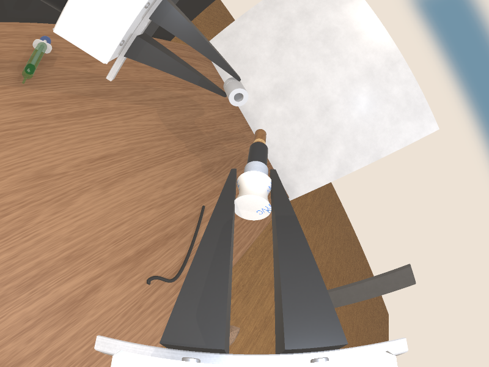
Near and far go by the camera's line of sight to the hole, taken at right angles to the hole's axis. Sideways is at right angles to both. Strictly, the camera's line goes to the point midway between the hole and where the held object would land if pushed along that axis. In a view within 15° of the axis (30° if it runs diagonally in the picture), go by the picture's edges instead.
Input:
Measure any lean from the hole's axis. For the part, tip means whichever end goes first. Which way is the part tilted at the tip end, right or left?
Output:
Right
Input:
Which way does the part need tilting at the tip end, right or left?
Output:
Left
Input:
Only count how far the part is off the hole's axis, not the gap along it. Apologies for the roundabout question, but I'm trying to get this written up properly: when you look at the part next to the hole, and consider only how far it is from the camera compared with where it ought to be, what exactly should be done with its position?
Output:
Move it closer to the camera
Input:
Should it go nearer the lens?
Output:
Yes
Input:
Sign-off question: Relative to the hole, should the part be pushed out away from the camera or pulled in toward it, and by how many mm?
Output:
In toward the camera, 2.5 mm
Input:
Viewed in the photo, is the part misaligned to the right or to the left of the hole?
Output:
Right
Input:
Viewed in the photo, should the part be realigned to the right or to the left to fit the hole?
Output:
Left
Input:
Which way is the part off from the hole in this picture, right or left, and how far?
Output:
Right, 1.8 mm
